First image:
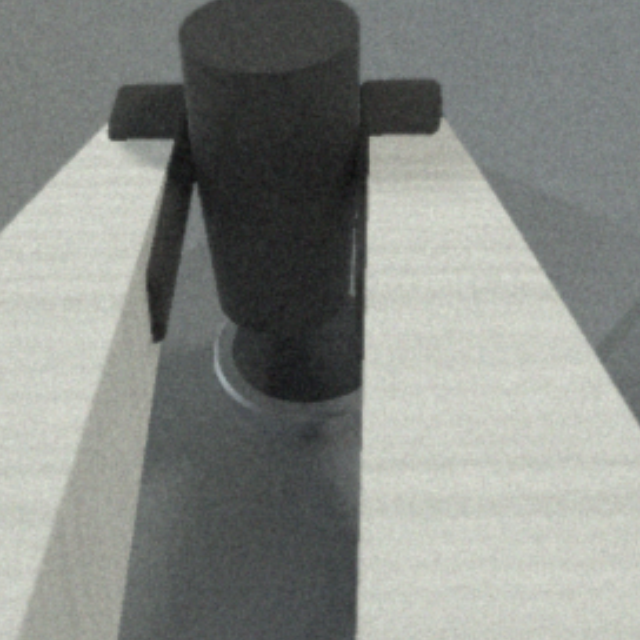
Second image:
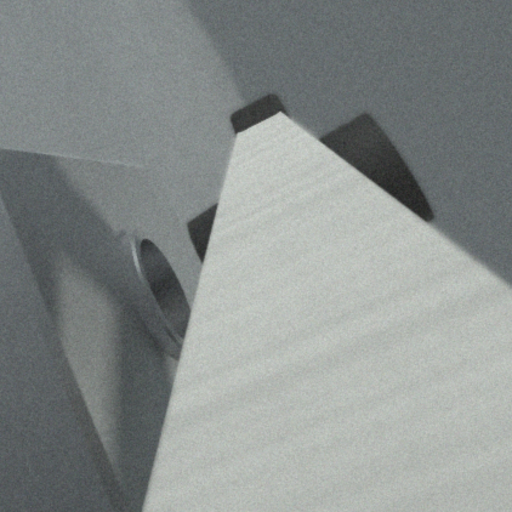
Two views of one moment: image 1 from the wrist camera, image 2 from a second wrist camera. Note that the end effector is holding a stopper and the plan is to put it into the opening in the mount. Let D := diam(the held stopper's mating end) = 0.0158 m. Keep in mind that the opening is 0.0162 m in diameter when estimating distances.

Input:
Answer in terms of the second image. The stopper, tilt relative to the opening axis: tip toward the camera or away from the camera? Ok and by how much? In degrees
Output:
toward, 3°
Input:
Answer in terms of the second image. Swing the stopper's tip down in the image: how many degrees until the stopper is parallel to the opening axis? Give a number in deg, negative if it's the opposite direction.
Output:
-2
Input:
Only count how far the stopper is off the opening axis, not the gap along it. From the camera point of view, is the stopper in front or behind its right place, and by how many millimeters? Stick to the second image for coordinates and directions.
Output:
In front, 2.6 mm
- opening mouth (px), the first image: (311,343)
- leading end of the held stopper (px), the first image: (284,291)
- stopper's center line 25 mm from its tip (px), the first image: (271,69)
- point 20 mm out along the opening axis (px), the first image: (302,184)
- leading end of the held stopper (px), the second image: (209,262)
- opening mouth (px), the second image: (167,288)
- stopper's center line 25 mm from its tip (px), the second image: (368,179)
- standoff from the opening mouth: 8.1 mm
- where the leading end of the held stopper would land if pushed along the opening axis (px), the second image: (160,285)
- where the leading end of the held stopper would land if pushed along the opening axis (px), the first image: (288,354)
